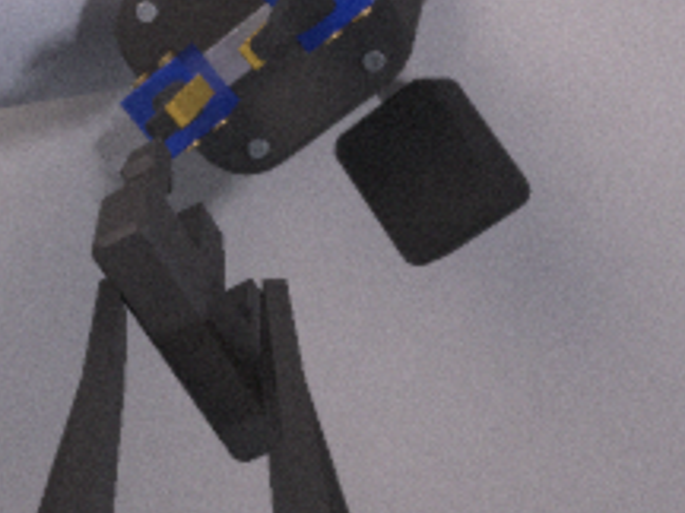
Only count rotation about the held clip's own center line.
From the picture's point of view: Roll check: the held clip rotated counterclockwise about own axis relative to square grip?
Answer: Yes

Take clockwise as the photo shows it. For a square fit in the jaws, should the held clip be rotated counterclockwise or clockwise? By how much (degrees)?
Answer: Clockwise, 30.4°

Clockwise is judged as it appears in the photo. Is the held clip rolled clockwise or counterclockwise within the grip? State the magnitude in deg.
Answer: Counterclockwise, 30.4°
